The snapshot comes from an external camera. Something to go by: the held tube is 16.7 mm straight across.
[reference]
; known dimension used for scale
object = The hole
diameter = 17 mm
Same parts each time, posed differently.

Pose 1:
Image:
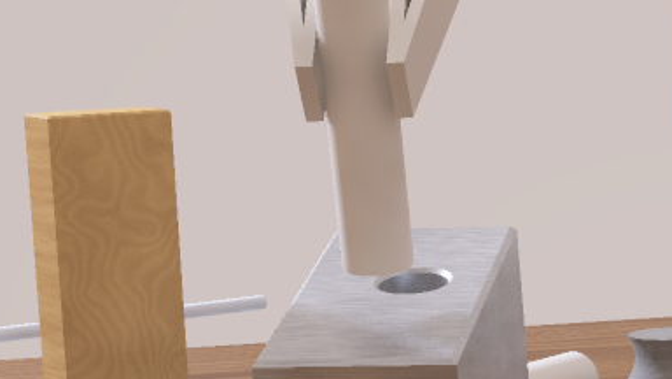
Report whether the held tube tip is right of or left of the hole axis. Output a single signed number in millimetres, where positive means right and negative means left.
-7.8

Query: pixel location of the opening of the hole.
(413, 280)

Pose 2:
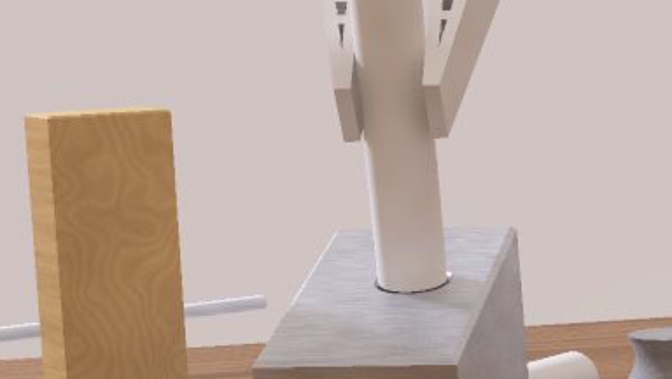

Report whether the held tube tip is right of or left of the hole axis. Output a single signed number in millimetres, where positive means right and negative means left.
0.0

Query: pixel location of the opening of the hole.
(413, 280)

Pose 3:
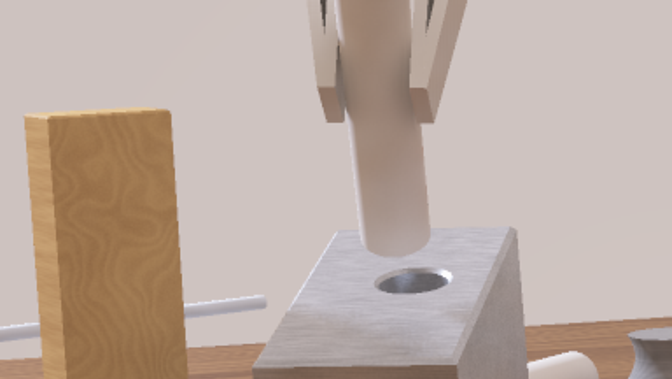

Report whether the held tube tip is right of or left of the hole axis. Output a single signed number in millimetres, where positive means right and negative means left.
-3.1

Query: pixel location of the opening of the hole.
(413, 280)

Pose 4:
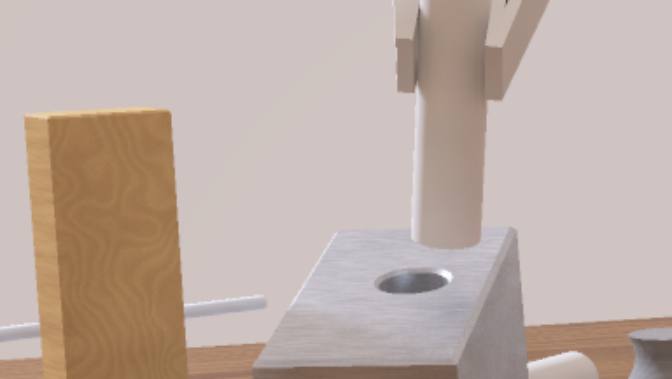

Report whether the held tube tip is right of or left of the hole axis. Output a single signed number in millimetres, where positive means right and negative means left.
8.8

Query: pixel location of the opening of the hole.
(413, 280)

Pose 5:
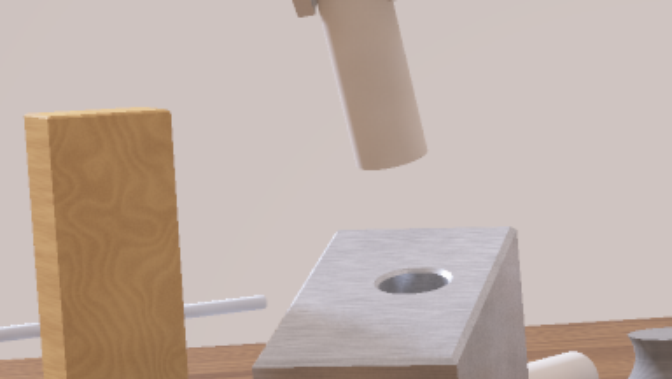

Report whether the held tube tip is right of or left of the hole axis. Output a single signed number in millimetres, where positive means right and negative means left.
-2.1

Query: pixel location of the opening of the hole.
(413, 280)

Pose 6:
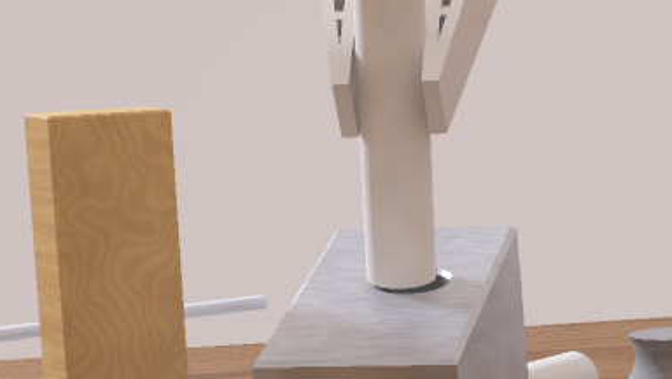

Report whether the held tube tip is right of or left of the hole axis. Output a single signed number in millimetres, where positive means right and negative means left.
-2.7

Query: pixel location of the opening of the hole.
(413, 280)

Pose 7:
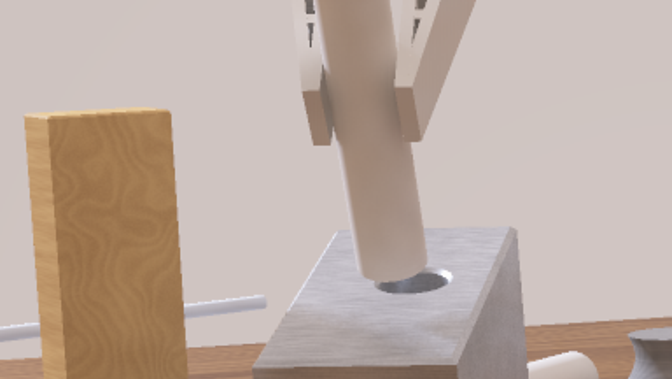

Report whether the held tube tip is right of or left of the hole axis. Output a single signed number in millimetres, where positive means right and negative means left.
-4.5

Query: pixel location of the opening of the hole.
(413, 280)

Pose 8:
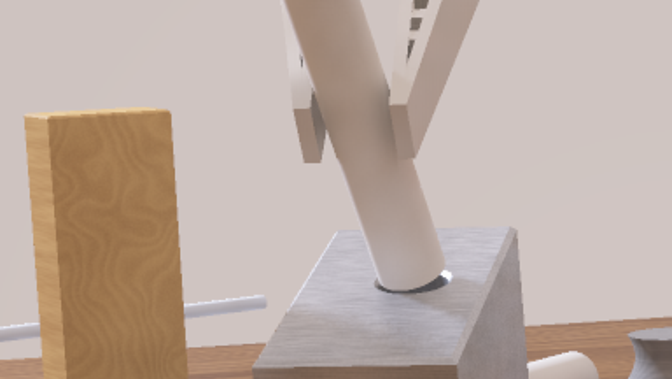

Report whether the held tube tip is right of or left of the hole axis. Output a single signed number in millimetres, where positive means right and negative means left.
0.0

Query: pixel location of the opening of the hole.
(413, 280)
